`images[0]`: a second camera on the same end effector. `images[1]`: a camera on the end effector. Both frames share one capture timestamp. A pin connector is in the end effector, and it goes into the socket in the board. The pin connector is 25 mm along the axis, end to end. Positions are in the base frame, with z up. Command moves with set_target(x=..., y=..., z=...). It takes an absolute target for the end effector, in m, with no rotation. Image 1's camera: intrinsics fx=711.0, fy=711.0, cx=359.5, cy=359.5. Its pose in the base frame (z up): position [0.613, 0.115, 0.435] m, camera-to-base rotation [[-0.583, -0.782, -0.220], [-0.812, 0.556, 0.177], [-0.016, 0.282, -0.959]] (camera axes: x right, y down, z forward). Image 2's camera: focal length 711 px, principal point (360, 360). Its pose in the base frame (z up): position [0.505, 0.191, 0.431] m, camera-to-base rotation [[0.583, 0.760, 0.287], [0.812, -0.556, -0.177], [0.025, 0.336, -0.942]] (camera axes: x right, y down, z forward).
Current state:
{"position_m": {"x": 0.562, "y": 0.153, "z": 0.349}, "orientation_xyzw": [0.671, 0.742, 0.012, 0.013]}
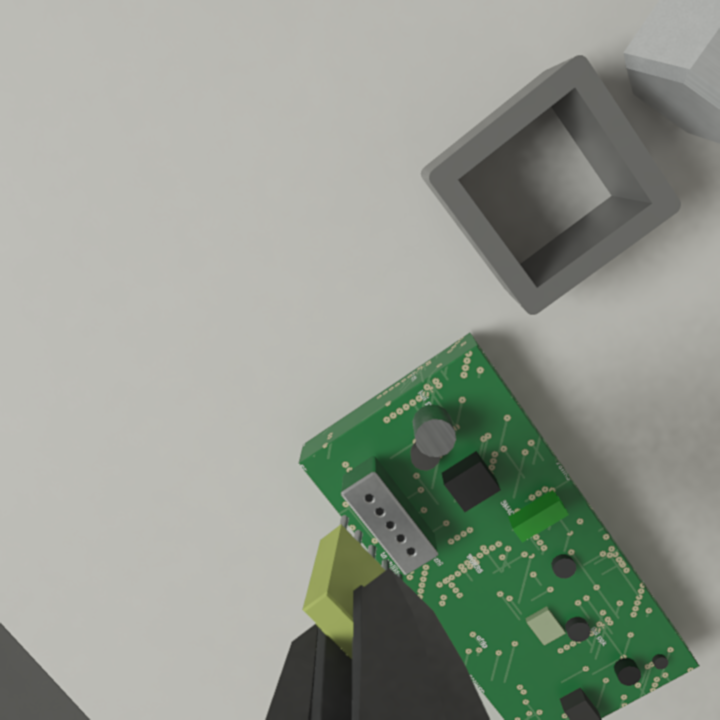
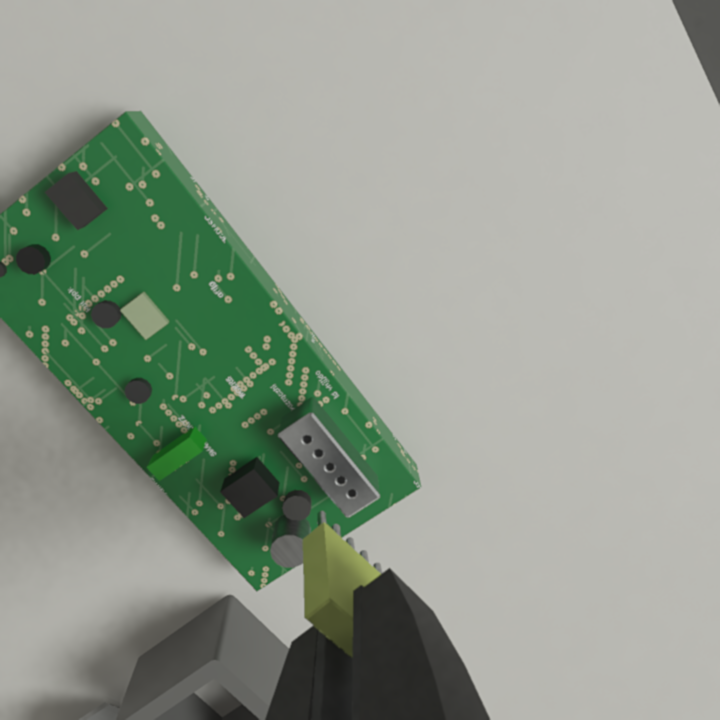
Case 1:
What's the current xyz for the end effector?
{"x": 0.562, "y": 0.153, "z": 0.349}

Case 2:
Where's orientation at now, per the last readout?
[0.671, 0.742, 0.012, 0.013]
